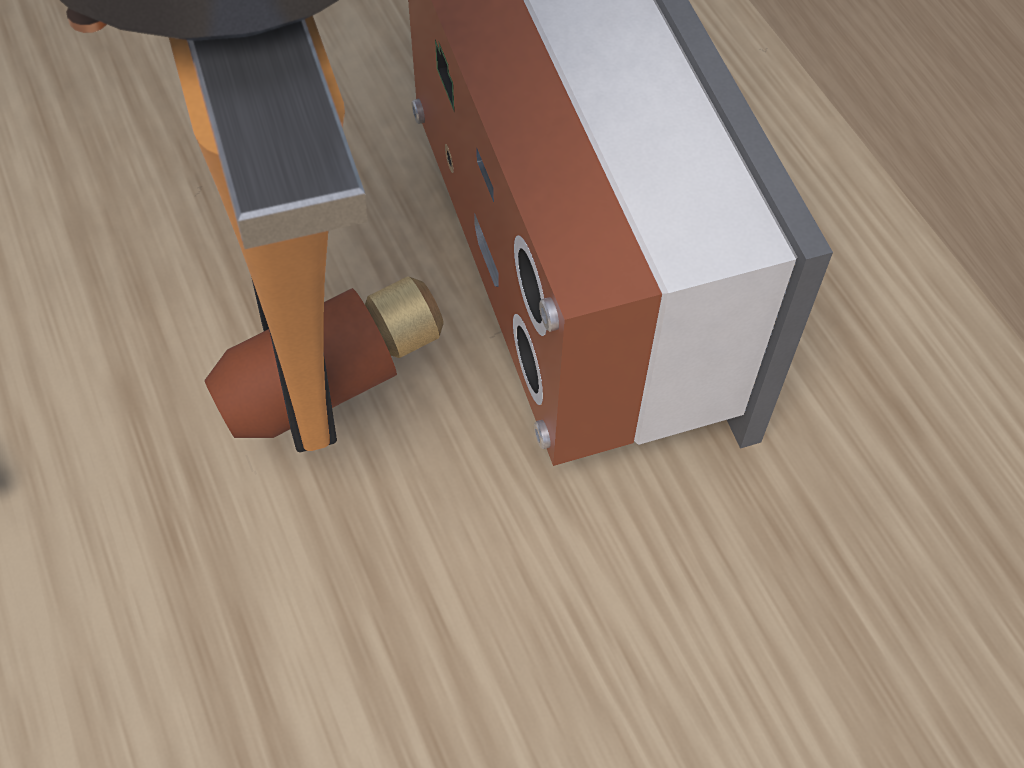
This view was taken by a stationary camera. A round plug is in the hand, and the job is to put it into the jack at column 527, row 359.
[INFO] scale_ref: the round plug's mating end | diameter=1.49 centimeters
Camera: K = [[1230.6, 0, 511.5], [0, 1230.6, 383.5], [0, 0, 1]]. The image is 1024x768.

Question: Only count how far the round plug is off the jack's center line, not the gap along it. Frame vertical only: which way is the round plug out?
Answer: Toward the top
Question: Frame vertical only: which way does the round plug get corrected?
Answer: Toward the bottom
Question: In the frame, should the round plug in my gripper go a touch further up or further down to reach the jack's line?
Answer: down
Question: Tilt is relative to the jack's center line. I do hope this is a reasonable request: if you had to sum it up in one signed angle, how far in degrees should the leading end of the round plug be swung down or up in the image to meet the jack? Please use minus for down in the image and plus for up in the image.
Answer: -12°
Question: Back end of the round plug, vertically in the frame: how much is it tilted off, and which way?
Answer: 12°, down
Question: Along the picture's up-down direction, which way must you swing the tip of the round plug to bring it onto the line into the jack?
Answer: Downward
